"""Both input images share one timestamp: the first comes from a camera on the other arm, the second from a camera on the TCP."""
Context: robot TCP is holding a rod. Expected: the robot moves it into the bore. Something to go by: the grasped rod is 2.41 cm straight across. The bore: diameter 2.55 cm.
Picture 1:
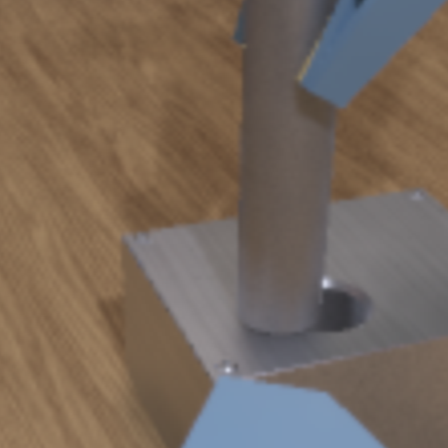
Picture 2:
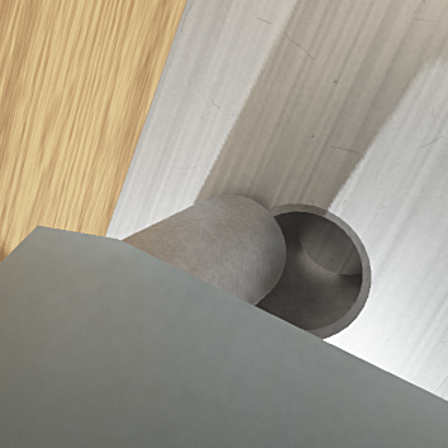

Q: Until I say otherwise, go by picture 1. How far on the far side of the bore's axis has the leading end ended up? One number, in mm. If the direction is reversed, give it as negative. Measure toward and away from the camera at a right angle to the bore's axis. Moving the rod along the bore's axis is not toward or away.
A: -7.4
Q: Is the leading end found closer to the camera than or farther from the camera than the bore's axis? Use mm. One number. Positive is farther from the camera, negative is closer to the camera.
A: -7.4
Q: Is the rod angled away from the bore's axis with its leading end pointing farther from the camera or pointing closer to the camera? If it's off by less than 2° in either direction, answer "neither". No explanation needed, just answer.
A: neither
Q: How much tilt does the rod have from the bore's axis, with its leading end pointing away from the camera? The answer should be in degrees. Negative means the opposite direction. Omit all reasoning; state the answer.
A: 0.0
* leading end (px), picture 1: (278, 310)
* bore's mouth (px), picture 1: (322, 304)
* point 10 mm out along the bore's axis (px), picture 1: (324, 274)
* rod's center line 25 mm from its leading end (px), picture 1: (282, 232)
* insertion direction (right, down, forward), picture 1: [-0.03, 0.81, 0.59]
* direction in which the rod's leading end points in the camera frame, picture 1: [-0.03, 0.81, 0.59]
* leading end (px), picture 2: (229, 250)
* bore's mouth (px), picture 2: (295, 274)
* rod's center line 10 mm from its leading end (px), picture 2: (212, 261)
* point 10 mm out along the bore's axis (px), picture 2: (282, 287)
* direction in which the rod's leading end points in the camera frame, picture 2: [0.52, -0.28, 0.81]
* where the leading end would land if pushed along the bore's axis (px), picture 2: (231, 249)
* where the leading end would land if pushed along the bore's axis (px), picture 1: (278, 315)
